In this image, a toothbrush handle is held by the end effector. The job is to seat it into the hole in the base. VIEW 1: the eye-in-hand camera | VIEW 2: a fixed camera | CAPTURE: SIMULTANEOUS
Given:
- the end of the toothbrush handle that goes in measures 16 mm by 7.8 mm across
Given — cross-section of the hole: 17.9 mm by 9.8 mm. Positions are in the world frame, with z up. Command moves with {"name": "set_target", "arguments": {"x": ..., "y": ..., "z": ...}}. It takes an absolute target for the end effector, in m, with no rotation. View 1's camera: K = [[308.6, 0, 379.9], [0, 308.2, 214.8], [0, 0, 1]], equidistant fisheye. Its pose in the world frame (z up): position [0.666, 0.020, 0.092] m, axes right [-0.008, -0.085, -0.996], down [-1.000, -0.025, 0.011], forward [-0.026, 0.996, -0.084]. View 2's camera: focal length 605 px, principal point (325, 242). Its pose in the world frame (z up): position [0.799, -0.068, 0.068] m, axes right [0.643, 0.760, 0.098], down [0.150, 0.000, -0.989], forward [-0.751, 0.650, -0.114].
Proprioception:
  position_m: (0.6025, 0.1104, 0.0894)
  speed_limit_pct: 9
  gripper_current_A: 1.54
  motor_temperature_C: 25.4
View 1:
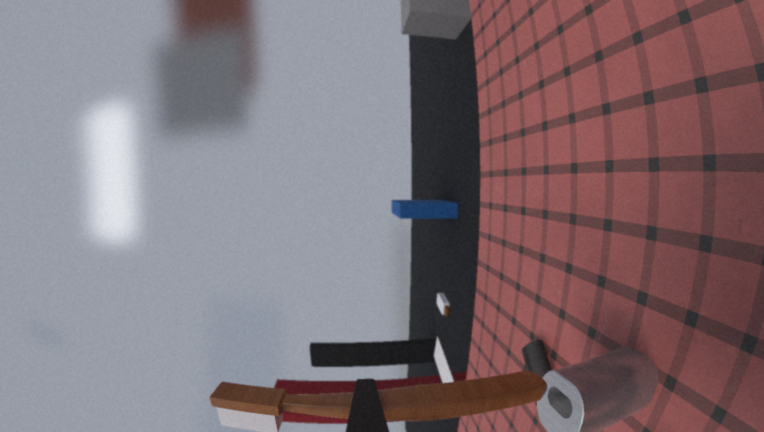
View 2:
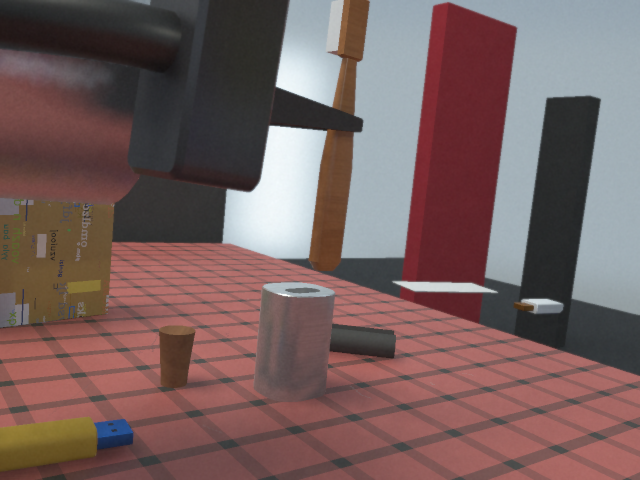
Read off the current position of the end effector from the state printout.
(0.6025, 0.1104, 0.0894)
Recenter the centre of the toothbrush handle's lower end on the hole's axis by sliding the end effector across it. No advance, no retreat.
{"name": "set_target", "arguments": {"x": 0.5903, "y": 0.1098, "z": 0.0894}}
